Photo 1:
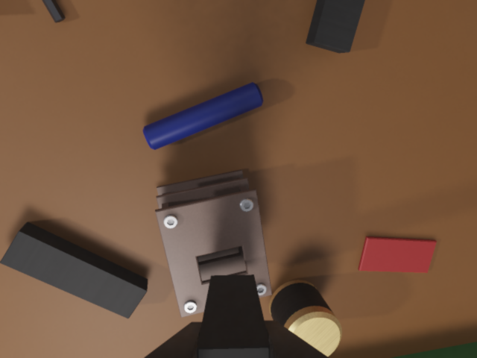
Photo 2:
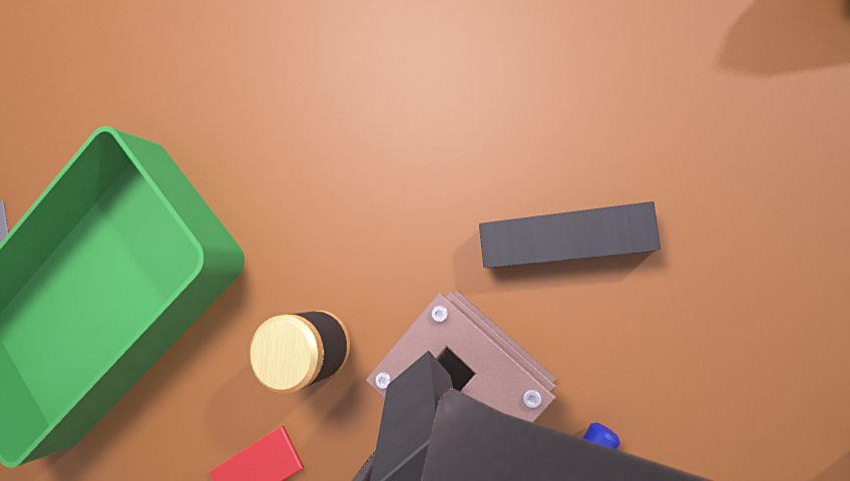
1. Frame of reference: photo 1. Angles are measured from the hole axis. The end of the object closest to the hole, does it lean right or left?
It leans right.

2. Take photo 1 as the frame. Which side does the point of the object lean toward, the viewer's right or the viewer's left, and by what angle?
The viewer's right, 5°

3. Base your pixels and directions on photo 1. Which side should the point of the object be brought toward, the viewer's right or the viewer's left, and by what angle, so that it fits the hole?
The viewer's left, 5°

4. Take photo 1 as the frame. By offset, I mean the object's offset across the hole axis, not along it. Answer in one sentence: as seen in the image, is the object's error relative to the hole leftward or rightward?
Its error is rightward.

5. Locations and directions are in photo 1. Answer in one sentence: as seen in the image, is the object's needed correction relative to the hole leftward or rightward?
Its needed correction is leftward.

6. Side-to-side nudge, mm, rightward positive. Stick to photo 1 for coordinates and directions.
-1 mm

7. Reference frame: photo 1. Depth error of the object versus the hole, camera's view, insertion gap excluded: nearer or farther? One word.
farther

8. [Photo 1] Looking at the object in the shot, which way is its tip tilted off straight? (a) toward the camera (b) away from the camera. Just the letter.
b

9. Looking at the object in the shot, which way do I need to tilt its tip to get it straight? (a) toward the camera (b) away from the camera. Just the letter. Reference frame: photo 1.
a

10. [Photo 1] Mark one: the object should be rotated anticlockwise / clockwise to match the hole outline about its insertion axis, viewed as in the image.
anticlockwise

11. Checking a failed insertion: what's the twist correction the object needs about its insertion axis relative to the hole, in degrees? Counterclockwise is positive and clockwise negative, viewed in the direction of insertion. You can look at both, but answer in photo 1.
10°
